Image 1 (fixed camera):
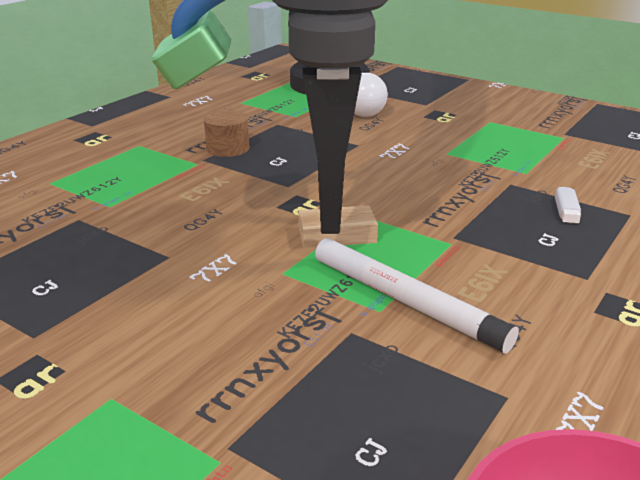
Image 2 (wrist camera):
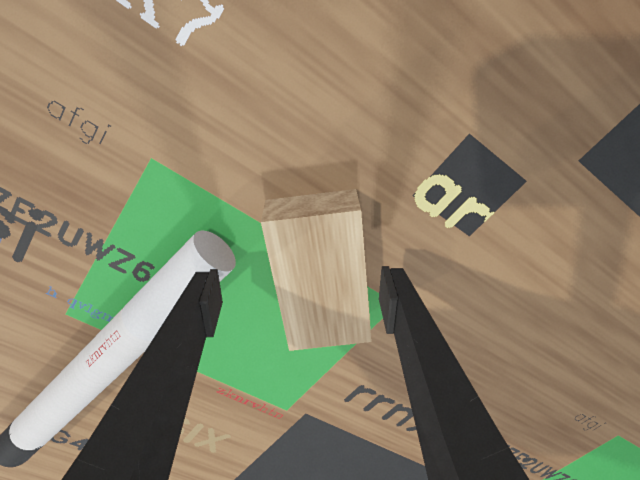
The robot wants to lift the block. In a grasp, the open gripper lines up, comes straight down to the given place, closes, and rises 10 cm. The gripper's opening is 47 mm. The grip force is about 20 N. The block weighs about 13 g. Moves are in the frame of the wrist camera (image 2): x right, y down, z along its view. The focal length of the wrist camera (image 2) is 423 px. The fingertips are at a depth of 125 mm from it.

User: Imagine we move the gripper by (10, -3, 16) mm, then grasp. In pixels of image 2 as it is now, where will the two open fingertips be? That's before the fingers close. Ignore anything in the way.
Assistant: (263, 272) and (404, 270)

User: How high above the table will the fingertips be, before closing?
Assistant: 6 mm

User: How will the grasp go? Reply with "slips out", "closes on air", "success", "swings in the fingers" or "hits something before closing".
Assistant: success

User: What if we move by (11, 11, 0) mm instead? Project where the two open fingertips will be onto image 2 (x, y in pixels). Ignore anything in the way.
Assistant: (259, 323) and (418, 320)

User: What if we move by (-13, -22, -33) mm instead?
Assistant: (125, 201) and (343, 198)
